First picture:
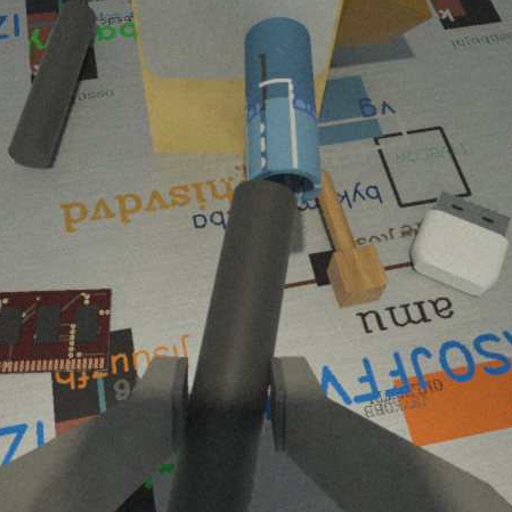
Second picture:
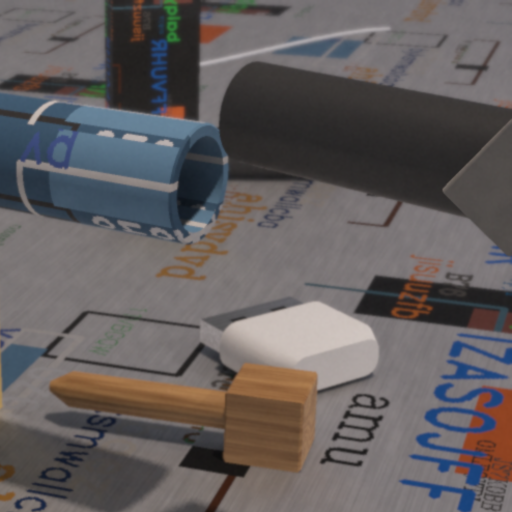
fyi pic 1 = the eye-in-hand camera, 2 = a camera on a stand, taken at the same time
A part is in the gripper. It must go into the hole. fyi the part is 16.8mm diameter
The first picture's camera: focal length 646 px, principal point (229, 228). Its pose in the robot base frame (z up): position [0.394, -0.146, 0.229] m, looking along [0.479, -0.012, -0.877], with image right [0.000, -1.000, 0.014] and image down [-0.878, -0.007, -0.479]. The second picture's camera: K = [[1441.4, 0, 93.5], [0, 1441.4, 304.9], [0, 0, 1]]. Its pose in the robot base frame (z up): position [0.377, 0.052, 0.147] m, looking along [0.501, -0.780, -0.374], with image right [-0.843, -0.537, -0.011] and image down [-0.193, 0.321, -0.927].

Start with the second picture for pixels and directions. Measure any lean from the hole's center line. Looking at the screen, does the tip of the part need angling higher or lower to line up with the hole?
Lower
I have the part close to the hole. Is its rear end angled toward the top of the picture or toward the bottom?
Bottom
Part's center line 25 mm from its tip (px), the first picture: (249, 285)
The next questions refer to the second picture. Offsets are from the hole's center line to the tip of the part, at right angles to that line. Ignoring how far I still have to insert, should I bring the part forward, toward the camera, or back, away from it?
I should bring it back.
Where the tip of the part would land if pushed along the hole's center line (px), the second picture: (182, 102)
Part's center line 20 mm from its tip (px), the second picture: (352, 134)
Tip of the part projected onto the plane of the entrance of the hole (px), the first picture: (264, 157)
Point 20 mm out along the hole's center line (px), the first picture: (287, 251)
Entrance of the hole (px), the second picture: (200, 184)
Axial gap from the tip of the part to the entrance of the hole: 13 mm
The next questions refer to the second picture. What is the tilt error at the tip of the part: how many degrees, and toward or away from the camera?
10° away from the camera
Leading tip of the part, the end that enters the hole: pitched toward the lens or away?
Away
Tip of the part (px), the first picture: (265, 197)
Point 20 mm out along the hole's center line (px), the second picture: (303, 202)
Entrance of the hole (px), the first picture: (284, 189)
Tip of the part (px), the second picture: (250, 112)
